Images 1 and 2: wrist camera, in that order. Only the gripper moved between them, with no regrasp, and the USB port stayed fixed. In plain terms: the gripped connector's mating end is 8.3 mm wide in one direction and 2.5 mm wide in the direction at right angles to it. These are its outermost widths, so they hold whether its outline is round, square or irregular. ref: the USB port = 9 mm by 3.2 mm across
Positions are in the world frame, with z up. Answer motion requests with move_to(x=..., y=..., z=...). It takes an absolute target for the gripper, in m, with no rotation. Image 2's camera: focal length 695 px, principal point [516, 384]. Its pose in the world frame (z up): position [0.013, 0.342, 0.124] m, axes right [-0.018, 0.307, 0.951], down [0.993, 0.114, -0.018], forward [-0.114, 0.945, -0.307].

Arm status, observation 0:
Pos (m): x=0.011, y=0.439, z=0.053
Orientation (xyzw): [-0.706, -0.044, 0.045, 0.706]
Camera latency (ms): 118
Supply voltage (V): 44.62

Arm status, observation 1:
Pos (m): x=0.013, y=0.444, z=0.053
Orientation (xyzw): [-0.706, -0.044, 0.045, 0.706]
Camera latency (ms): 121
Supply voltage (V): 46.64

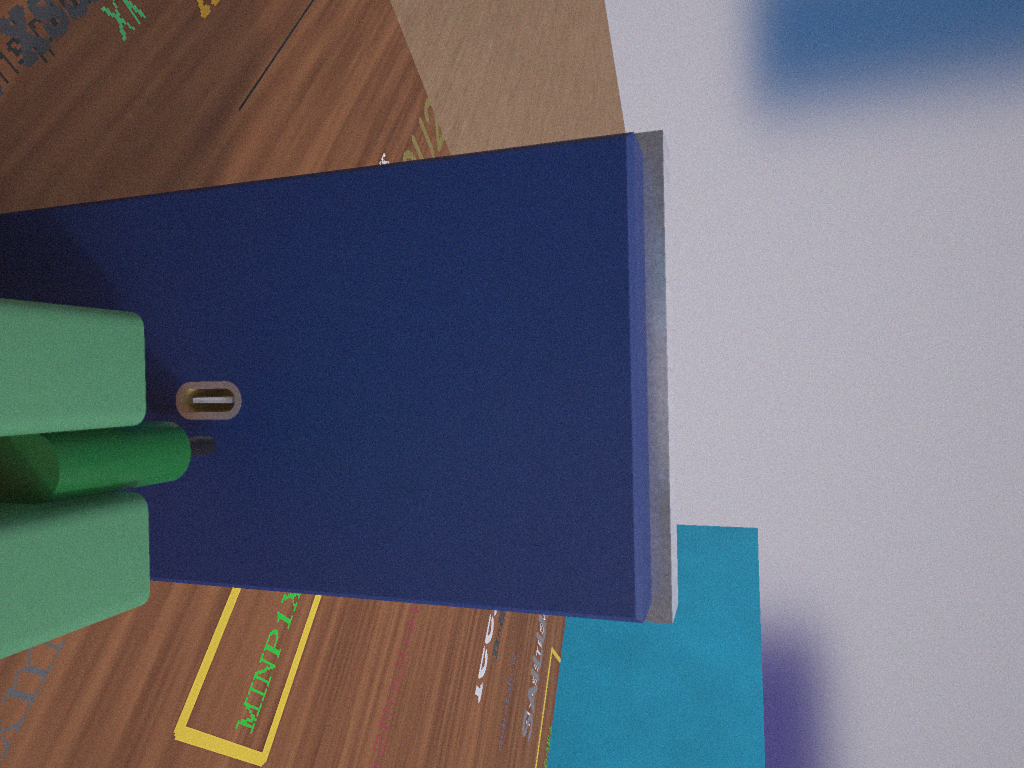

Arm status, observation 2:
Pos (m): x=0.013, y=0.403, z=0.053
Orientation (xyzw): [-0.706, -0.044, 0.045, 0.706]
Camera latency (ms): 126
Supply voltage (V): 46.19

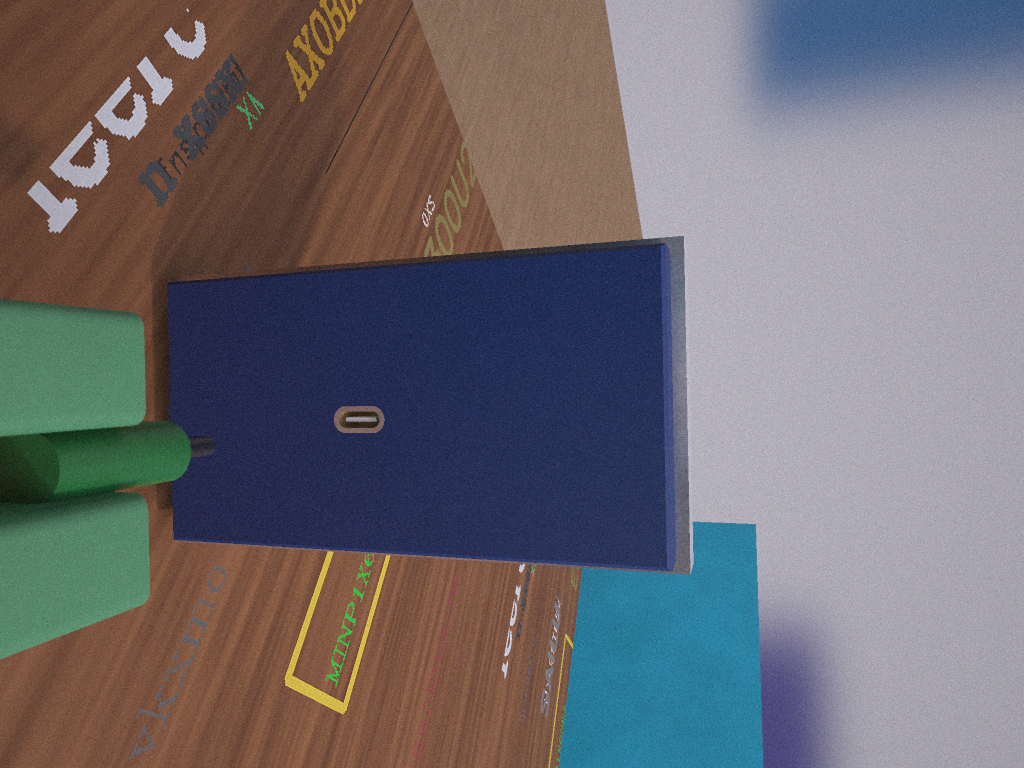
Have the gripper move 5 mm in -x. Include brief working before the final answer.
Now at x=0.013, y=0.403, z=0.053
Move by x=-0.005, y=0.000, z=0.000
x: 0.013 - 0.005 = 0.008
y: 0.403 + 0.000 = 0.403
z: 0.053 + 0.000 = 0.053
Answer: move_to(x=0.008, y=0.403, z=0.053)
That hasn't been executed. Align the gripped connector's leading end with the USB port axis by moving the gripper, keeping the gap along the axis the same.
move_to(x=0.012, y=0.403, z=0.053)
